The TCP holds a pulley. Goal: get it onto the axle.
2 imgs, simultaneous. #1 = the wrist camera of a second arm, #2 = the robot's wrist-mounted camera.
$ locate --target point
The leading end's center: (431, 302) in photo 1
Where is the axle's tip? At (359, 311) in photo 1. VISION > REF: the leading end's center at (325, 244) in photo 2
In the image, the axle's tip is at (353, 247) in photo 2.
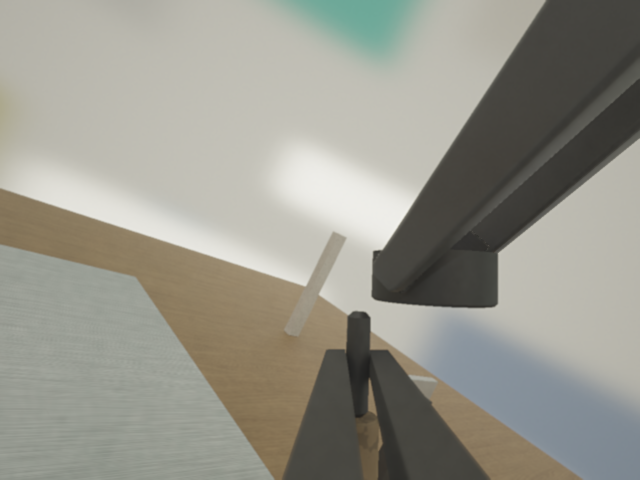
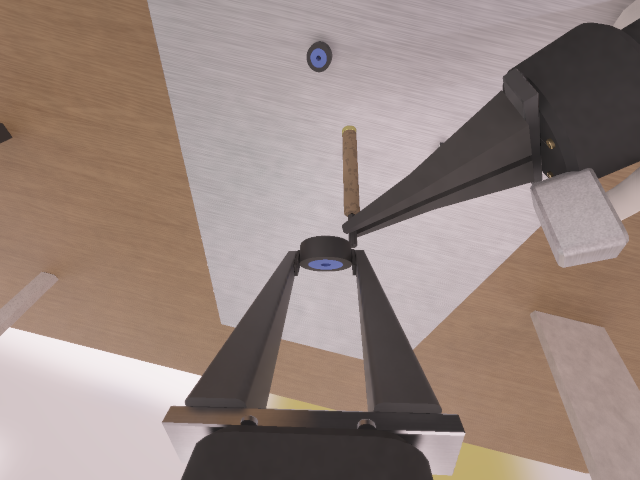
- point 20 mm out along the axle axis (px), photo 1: (361, 236)
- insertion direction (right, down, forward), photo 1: [-0.04, 1.00, -0.08]
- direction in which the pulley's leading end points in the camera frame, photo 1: [-0.04, 1.00, -0.08]
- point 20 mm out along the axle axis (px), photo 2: (353, 274)
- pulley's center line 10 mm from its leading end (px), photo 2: (325, 258)
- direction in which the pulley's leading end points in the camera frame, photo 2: [0.01, -0.93, 0.37]
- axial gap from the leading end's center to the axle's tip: 0.003 m
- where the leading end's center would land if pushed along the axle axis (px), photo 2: (325, 241)
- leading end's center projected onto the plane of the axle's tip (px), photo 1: (431, 311)
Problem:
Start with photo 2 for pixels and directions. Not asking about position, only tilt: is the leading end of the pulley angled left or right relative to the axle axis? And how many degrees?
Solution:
0°
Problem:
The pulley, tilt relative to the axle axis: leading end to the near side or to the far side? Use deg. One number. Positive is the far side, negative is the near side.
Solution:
0
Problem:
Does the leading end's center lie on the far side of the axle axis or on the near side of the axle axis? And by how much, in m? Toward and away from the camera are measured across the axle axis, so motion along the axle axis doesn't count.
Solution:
near side, 0.013 m
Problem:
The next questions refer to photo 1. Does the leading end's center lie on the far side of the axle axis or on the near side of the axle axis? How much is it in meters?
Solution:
far side, 0.012 m
